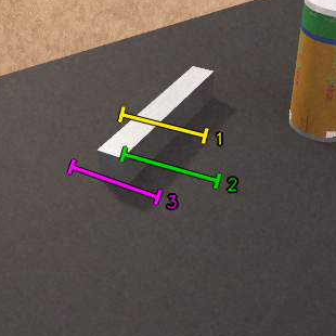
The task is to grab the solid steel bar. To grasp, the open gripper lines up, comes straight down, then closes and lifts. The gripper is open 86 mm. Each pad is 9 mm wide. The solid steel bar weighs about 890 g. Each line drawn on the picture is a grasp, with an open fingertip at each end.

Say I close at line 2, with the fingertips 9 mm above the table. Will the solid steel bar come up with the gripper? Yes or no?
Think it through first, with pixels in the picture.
Open fingertips: (123, 154) and (217, 180)
Way in: a finger hits the solid steel bar at (124, 131).
Answer: No
